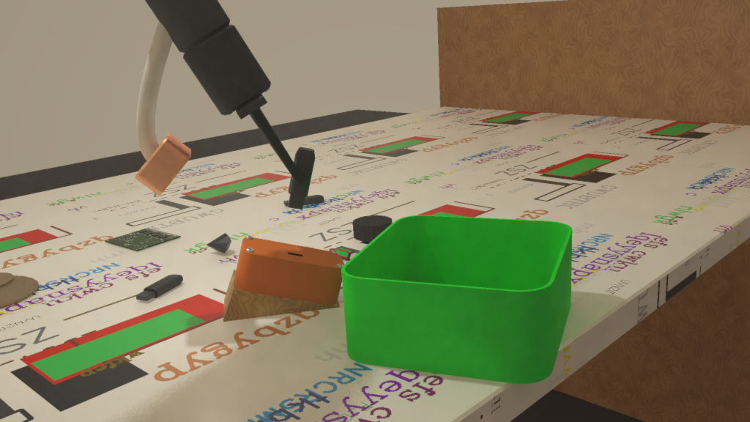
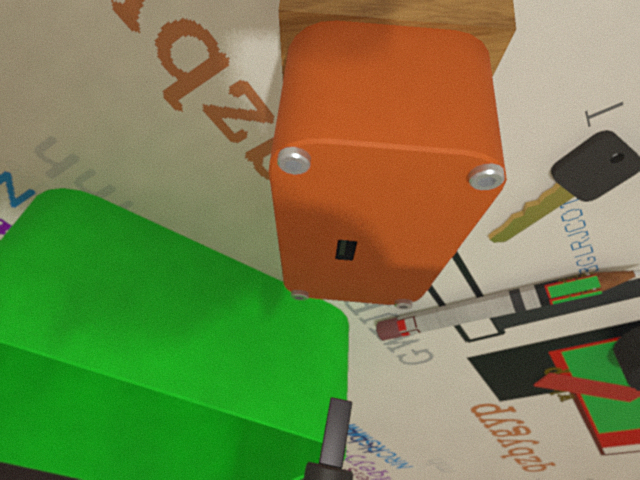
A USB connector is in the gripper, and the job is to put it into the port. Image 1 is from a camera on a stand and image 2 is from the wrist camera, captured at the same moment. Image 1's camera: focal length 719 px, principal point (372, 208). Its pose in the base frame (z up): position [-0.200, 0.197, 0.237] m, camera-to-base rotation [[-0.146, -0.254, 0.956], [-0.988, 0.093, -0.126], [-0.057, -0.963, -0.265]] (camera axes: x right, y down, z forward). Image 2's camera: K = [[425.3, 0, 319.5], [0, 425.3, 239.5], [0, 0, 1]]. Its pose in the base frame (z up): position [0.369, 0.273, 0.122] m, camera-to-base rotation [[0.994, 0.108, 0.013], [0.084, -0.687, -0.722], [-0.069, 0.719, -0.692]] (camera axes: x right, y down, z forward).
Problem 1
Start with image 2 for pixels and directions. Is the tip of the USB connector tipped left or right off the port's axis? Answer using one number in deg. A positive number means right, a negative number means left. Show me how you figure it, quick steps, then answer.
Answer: Tip at (340, 403)
10 mm back along its center line: (331, 455)
If it were straight, that would be at (337, 456)
The difference has a component of 5.7 px left
At about 5.04 px/mm, that's 5.7 / 5.04 = 1.1 mm
Its rear end leans asin(1.1 / 10) = 6° that way, so its tip points right
Final answer: 6
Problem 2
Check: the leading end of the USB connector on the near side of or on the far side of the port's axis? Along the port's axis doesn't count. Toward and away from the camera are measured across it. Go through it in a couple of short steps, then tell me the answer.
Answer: Image 2: tip at (340, 403), port at (345, 250)
Image 1: tip at (295, 207), port at (295, 254)
Let g be the gap along the axis, d the offset away from image 2's camera, and s the offset to the right in image 2
s ≈ 0.8 mm
In image 2 it looks 32.0 mm out along the axis: 0.9 g + 0.43 d = 32.0
In image 1 it looks -8.7 mm across the axis (right is positive): 0.98 d - 0.2 s = -8.7
Solving: g = 39.7 mm, d = -8.7 mm
Final answer: near side
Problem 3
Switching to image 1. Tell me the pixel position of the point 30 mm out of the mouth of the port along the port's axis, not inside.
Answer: (302, 220)
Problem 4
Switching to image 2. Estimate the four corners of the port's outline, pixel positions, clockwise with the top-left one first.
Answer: (337, 239), (358, 241), (353, 261), (334, 259)
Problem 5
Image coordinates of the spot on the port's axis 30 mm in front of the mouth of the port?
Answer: (338, 364)
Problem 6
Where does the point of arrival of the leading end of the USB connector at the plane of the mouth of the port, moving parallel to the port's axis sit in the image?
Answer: (349, 236)
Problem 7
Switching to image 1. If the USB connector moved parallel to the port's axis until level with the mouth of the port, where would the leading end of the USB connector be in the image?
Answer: (285, 252)
